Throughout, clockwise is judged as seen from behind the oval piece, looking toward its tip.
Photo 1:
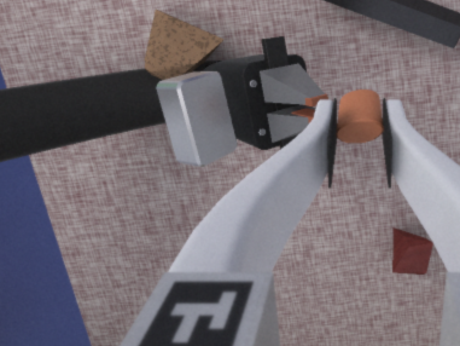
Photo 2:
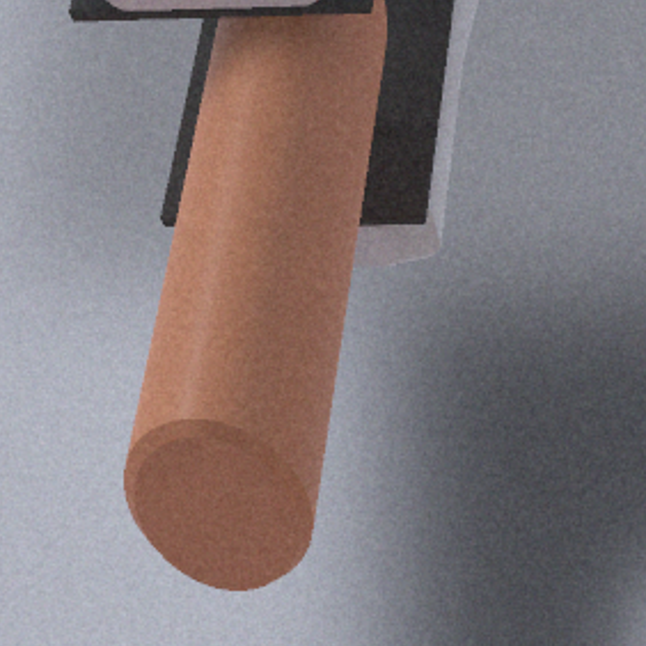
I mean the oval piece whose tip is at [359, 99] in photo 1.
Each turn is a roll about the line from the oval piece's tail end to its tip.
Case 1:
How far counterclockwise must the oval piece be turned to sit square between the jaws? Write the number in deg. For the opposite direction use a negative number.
-9.3
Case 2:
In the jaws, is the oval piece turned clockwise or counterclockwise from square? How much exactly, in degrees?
9.3° counterclockwise
